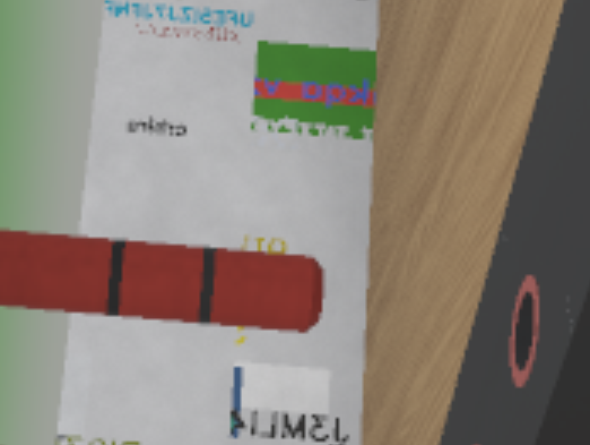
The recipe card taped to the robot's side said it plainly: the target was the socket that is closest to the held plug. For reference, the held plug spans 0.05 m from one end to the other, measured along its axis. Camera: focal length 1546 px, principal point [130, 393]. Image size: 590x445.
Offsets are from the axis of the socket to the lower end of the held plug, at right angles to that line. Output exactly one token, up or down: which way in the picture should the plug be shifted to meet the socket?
down

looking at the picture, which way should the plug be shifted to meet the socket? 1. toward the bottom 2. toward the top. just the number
1

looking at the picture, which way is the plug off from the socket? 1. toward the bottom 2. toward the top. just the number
2
